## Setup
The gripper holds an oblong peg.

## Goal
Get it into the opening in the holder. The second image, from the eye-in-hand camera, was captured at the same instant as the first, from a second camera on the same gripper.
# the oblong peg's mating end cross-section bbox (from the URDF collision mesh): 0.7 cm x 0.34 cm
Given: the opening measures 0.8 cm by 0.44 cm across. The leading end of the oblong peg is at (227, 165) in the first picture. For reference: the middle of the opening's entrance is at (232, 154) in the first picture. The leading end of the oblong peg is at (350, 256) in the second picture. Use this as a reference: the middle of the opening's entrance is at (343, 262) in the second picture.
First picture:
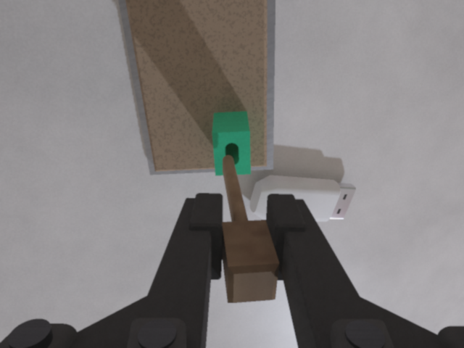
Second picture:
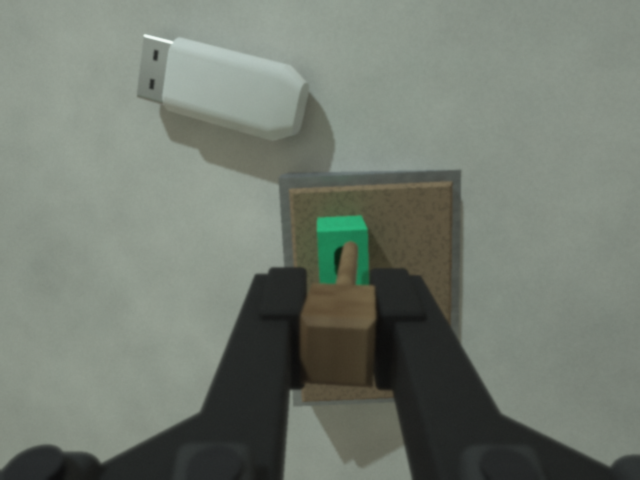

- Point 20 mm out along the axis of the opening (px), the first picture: (233, 187)
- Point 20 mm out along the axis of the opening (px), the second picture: (348, 289)
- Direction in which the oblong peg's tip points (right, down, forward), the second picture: [0.09, -0.22, 0.97]
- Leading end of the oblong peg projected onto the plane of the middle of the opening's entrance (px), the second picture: (349, 253)
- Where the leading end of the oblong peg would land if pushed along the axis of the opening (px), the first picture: (227, 160)
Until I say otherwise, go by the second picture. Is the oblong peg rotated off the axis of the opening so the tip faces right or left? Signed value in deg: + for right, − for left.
5
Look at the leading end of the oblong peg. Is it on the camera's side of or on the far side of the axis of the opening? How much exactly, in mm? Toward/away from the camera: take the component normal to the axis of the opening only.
Camera's side, 2.0 mm
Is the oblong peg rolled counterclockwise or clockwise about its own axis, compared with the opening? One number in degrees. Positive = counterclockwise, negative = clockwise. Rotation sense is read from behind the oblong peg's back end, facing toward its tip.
-3
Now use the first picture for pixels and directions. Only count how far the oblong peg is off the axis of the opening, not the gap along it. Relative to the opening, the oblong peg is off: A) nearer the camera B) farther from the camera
B
